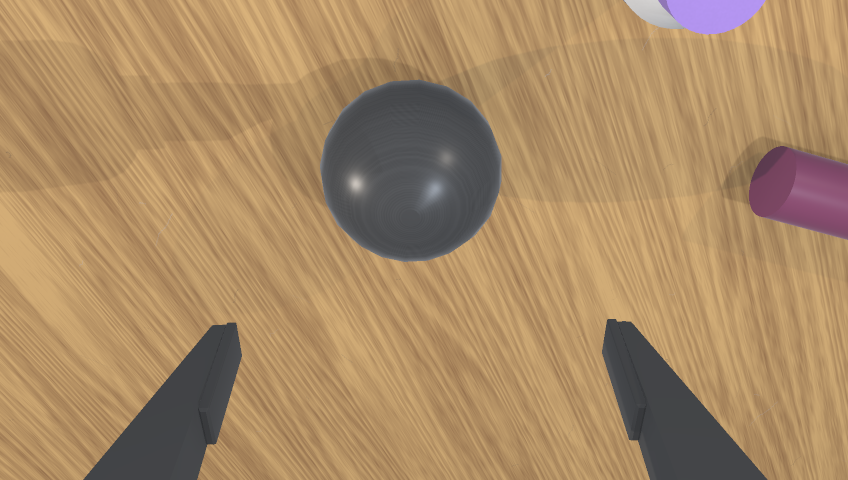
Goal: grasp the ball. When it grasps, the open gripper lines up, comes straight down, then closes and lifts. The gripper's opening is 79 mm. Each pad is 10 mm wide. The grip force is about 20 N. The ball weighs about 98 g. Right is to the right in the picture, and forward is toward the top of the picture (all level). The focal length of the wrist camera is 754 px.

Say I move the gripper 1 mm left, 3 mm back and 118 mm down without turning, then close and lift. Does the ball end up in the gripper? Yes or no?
No

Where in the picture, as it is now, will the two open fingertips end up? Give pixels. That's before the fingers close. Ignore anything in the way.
(303, 127) and (528, 125)

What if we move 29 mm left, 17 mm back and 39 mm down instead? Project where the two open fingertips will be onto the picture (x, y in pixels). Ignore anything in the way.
(169, 295) and (459, 292)

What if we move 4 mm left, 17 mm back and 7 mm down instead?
(236, 376) and (570, 373)

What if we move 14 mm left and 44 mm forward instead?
(134, 156) and (560, 153)

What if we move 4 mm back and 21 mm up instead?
(221, 425) and (623, 422)

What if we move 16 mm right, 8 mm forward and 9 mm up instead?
(304, 338) and (697, 334)

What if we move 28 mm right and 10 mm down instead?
(372, 308) and (717, 305)

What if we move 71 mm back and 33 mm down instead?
(291, 449) and (551, 446)
